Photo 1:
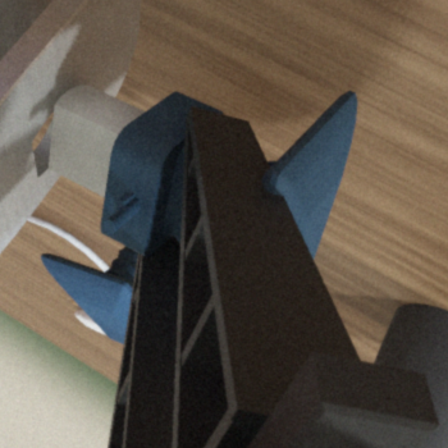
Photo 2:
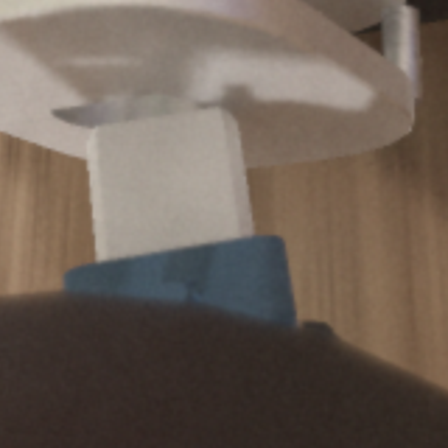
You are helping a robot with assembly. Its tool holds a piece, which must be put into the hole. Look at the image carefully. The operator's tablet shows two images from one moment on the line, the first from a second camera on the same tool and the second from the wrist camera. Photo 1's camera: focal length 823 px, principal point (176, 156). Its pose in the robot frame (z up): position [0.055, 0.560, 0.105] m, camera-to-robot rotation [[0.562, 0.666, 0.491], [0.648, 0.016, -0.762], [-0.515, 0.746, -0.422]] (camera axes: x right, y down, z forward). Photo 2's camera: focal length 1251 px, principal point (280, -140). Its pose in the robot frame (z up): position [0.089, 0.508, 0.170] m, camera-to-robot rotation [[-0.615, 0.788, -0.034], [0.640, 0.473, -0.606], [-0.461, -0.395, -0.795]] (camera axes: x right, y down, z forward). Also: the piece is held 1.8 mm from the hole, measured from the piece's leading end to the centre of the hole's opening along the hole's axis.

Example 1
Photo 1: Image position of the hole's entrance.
(50, 141)
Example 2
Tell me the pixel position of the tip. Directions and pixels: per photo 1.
(66, 126)
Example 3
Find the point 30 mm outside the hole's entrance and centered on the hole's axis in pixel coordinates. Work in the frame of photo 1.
(180, 217)
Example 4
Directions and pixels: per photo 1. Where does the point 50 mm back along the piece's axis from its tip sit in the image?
(296, 237)
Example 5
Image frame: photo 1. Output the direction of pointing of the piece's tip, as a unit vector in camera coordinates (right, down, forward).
[-0.85, -0.40, 0.34]
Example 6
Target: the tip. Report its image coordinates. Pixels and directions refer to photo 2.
(162, 130)
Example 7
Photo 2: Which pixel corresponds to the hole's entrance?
(127, 112)
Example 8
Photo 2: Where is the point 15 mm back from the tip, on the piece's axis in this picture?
(177, 255)
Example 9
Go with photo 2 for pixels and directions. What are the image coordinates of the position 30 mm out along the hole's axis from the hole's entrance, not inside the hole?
(112, 383)
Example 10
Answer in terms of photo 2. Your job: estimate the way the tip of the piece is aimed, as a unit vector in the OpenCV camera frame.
[-0.16, -0.84, 0.52]
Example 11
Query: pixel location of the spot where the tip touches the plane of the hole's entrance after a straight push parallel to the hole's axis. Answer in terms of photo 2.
(162, 116)
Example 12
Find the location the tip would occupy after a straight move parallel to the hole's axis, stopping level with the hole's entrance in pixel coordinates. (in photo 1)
(59, 122)
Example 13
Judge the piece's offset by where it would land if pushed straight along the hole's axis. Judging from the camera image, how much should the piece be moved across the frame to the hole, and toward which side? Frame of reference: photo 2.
4.2 mm toward the left
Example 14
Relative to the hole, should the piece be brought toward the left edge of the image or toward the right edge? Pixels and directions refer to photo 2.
It should be brought toward the left edge.
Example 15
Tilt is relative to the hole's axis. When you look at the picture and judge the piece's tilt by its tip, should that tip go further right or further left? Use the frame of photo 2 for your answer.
The tip should go further right.
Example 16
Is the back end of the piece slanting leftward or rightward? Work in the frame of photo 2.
It slants rightward.
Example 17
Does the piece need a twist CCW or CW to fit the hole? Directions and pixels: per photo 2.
It needs a 27.5° twist CCW.
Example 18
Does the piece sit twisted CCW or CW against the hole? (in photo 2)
It sits twisted 27.5° CW.
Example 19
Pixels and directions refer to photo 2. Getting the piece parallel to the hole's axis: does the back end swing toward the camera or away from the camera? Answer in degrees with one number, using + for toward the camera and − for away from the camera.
-6.2
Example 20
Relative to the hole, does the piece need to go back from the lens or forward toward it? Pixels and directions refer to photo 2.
Forward toward the lens, 1.1 mm.
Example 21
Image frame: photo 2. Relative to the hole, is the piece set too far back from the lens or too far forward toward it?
Too far back from the lens, 1.1 mm.
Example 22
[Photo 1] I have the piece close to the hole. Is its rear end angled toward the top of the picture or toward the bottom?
Top
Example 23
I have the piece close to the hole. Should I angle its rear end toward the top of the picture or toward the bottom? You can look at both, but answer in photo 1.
Bottom
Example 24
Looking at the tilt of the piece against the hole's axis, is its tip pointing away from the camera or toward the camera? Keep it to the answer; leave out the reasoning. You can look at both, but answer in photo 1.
away
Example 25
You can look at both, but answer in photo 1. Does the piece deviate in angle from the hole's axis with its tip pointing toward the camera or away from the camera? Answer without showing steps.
away
